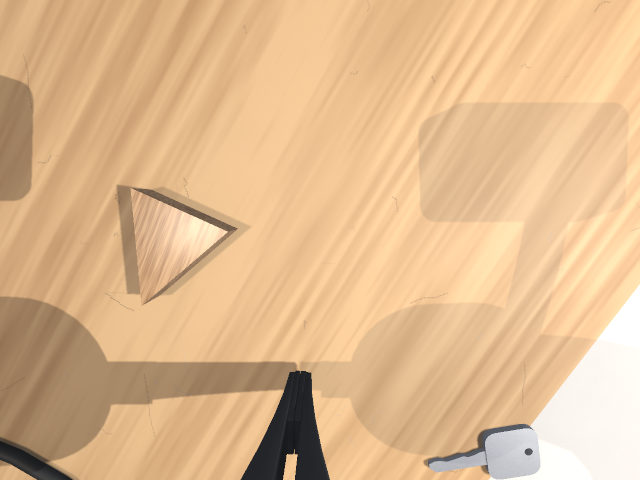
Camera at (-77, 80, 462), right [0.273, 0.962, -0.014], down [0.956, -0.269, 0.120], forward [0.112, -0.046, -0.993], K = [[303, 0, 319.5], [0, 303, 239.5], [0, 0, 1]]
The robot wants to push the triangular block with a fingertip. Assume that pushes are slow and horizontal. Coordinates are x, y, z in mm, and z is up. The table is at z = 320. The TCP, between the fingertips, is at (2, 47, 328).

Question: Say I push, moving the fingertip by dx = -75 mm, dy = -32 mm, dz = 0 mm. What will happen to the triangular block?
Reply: It slides along with almost no turn.

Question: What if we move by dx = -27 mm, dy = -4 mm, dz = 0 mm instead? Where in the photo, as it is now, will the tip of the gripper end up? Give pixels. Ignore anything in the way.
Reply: (277, 334)

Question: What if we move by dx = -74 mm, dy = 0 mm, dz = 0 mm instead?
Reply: (254, 234)
